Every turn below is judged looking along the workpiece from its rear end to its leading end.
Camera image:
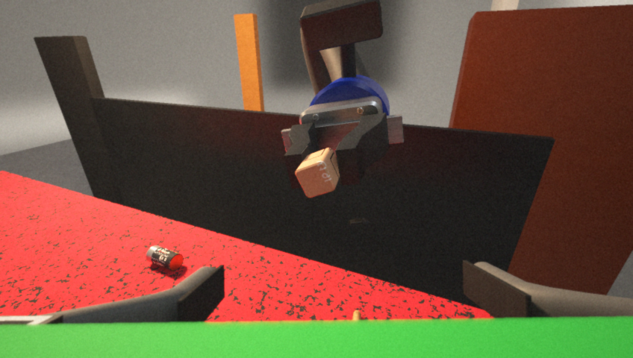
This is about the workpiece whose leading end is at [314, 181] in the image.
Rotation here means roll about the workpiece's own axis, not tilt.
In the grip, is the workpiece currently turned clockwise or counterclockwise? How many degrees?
14° clockwise
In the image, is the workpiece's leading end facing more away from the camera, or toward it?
Toward
